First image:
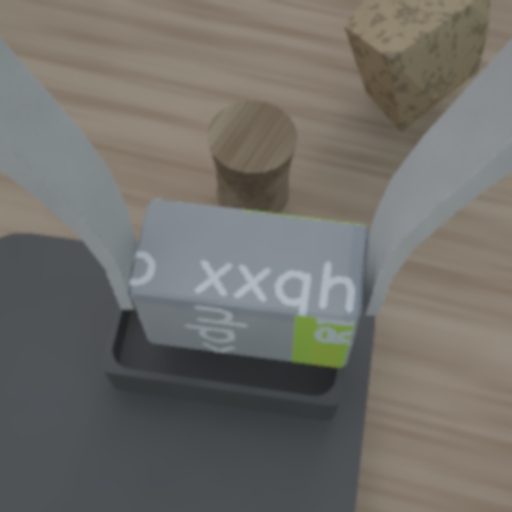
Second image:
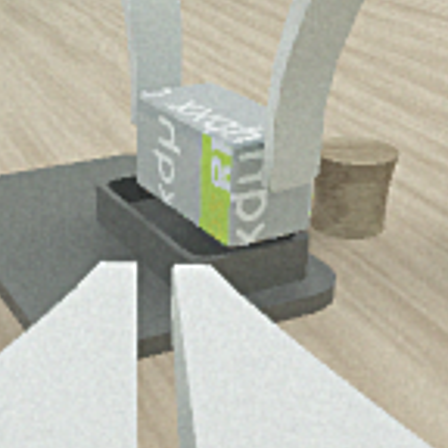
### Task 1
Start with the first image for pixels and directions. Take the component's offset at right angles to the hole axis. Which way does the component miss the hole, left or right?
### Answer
right
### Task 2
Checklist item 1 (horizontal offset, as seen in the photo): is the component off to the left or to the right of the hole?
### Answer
Right
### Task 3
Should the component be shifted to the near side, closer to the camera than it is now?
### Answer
Yes
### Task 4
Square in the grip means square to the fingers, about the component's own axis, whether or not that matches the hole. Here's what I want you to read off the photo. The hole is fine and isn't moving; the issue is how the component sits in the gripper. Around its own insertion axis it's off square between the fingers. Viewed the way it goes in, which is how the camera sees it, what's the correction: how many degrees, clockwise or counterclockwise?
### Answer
7 degrees counterclockwise
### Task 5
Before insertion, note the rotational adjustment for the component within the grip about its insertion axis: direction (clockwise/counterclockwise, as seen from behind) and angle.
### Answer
Counterclockwise, 7°
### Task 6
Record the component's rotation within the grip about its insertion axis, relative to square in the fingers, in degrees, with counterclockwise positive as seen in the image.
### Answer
-7°
